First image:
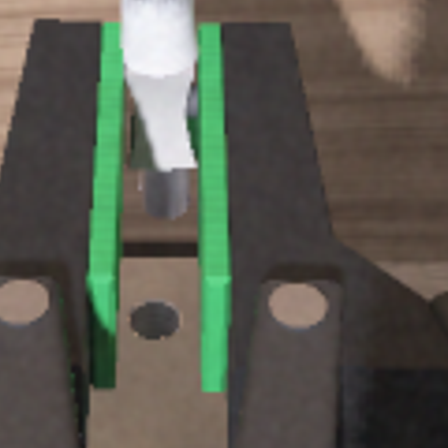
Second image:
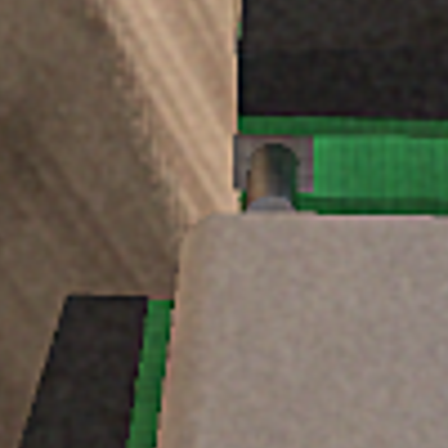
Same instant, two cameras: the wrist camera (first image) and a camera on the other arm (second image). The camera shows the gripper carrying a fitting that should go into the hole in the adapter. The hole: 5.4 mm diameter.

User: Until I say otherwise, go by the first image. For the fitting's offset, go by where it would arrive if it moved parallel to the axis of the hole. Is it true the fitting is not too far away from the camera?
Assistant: No

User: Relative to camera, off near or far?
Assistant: Far

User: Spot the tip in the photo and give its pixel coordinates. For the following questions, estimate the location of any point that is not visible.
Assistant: [165, 202]

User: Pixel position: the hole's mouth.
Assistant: [154, 318]

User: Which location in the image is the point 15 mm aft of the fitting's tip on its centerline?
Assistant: [161, 93]

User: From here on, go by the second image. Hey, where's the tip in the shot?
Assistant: [270, 216]

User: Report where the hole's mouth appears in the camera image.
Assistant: [285, 308]

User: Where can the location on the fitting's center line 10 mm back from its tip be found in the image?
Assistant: [274, 155]

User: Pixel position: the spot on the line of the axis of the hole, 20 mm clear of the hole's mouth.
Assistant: [292, 180]

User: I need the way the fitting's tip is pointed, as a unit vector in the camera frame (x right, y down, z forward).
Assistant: [-0.02, 0.56, -0.83]

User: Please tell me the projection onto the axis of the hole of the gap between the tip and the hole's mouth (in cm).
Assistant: 1.5

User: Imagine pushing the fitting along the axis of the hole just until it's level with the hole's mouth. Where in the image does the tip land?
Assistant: [263, 316]

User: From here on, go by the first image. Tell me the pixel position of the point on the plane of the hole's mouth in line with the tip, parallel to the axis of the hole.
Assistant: [164, 305]
